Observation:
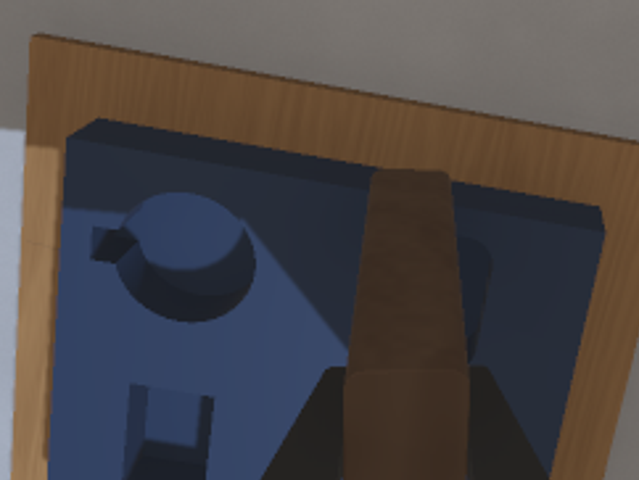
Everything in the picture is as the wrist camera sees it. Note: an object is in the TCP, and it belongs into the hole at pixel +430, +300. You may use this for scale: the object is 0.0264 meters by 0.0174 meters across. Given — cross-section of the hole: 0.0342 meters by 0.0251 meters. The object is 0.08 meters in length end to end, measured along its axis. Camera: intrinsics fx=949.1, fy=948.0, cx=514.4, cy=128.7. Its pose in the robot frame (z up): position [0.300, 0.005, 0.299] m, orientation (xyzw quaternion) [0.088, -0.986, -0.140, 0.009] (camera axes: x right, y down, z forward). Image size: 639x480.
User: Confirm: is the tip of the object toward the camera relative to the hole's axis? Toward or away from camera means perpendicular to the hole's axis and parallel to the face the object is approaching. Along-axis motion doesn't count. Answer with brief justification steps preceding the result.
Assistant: Leading end at [410, 225], hole at [430, 300]
Gap along the axis ≈ 2.8 mm
Pushed straight in, it lands at [411, 220]
Its miss has a component of 73.7 px toward the camera
Scale that way ≈ 4.05 px/mm
Offset = 73.7 / 4.05 = 18.2 mm
So: yes

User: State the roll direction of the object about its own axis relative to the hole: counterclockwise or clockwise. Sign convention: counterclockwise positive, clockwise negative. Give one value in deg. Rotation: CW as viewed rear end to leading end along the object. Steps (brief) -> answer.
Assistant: Across its leading end, its midline runs from [370, 225] to [449, 225]
Matched to the hole, that would run from [370, 220] to [449, 230]
So it's rolled about 8° counterclockwise
So: 8

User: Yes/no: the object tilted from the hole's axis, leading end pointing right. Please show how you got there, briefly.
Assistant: Leading end at [410, 225]
50 mm back along its center line: [408, 342]
If it were straight, that would be at [376, 335]
The difference has a component of 31.9 px right
At about 5.87 px/mm, that's 31.9 / 5.87 = 5.4 mm
Its rear end leans asin(5.4 / 50) = 6° that way, so its leading end points left
So: no

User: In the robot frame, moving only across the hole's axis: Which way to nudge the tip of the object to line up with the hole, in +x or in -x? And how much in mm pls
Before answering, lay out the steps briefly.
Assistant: Move right ≈ 8.5 mm, along [-1.00, 0.07, 0.00]
Move away from the camera ≈ 18.2 mm, along [0.07, 1.00, 0.00]
x: 8.5 × -1.0 + 18.2 × 0.07 = -7.2 mm
So: -x, 7.2 mm

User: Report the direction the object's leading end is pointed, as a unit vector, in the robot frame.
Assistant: [0.11, -0.01, -0.99]

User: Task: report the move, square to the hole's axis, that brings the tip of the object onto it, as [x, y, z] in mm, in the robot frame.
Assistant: [-7.1, 18.8, 0.0]

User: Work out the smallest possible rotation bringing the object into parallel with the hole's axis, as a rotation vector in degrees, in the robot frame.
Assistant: [1, 6, 0]

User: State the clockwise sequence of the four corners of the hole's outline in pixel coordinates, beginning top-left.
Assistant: [387, 223], [497, 242], [471, 374], [365, 357]

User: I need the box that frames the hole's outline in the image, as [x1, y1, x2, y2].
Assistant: [365, 223, 497, 374]

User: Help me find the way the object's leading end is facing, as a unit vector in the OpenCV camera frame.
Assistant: [-0.10, -0.30, 0.95]
